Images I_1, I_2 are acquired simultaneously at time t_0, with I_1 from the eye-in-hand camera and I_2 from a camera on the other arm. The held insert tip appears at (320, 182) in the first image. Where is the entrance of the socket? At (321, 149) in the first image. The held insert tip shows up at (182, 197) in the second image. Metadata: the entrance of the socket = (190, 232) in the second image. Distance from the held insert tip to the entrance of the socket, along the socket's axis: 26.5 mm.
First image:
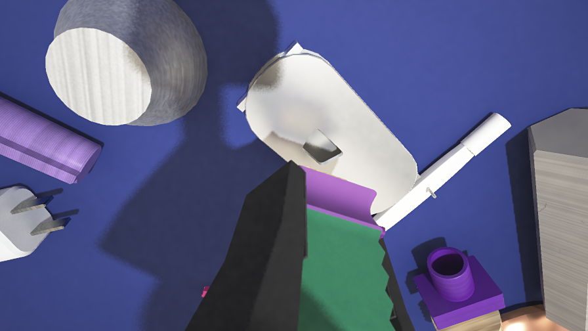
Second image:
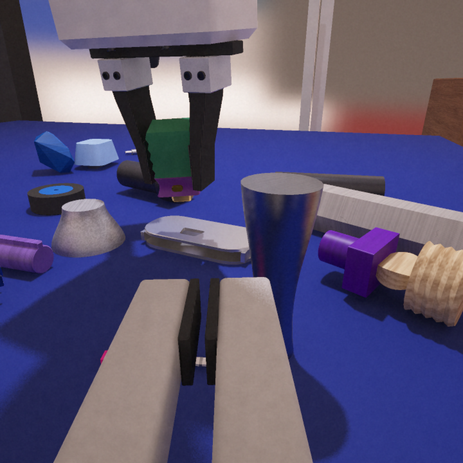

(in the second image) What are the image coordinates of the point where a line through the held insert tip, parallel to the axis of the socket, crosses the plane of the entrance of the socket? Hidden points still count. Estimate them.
(184, 232)
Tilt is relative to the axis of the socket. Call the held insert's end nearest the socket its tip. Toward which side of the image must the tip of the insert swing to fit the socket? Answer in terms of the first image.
Left
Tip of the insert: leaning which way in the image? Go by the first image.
Right
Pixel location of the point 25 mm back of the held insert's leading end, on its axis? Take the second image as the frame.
(177, 165)
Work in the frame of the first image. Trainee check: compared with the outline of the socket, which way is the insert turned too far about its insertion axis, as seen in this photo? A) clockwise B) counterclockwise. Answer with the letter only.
B
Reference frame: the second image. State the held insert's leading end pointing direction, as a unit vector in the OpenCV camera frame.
[0.06, 0.78, 0.62]
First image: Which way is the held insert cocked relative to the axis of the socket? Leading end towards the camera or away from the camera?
Towards
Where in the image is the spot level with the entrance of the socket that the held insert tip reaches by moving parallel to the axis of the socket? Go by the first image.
(310, 147)
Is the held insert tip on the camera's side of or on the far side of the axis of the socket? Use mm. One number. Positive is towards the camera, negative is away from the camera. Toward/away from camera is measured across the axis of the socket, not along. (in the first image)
2.5
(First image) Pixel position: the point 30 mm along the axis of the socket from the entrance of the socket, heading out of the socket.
(335, 190)
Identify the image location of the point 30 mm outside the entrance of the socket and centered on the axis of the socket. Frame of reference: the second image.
(189, 192)
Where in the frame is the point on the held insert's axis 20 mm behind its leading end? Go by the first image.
(319, 230)
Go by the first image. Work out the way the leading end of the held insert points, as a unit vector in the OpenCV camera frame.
[0.08, -0.69, 0.72]
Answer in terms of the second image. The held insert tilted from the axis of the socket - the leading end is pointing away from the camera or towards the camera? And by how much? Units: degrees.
14.5 degrees away
